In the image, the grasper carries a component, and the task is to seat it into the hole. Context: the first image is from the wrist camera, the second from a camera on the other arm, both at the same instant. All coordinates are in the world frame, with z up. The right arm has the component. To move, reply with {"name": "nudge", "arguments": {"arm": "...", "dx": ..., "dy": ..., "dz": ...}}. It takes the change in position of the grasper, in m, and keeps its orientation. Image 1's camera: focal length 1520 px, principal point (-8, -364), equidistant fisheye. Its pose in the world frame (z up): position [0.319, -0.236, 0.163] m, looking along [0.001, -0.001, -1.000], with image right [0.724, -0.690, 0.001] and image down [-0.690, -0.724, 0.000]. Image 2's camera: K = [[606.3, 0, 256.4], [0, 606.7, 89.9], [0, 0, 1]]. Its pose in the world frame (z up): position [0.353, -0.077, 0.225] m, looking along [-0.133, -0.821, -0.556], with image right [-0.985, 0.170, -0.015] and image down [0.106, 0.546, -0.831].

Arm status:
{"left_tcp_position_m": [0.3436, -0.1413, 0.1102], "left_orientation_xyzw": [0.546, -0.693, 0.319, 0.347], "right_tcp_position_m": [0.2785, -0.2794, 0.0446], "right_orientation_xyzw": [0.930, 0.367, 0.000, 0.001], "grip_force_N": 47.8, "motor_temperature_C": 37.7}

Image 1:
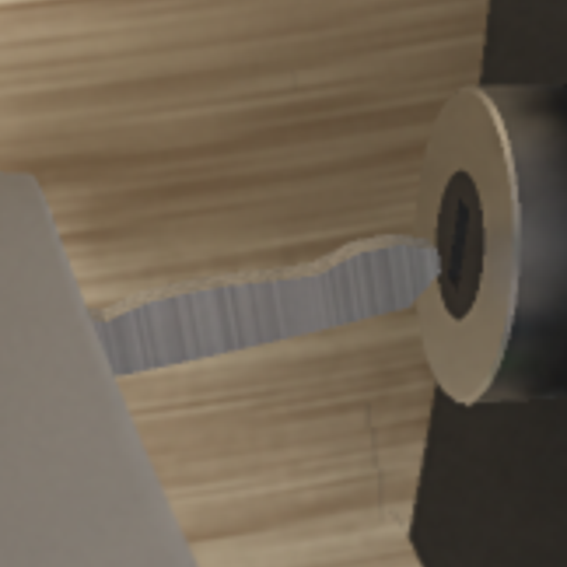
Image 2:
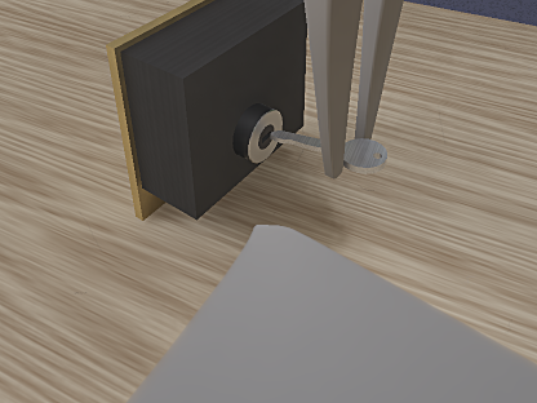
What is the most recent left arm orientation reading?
[0.546, -0.693, 0.319, 0.347]
